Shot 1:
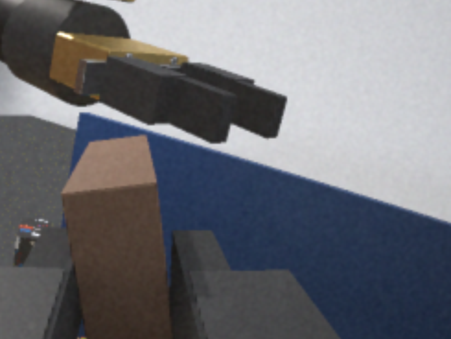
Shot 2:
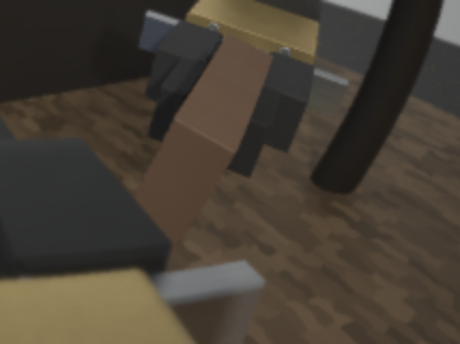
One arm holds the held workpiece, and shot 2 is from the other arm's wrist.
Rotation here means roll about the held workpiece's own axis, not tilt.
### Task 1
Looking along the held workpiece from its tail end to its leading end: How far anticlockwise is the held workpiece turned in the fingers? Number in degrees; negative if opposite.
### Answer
8
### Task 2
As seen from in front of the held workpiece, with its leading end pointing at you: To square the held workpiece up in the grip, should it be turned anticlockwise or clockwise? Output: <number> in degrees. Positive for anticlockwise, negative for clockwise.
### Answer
8
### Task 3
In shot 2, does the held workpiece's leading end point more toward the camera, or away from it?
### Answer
toward
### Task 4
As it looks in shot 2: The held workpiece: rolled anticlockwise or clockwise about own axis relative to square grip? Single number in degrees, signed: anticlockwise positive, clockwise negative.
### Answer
-8
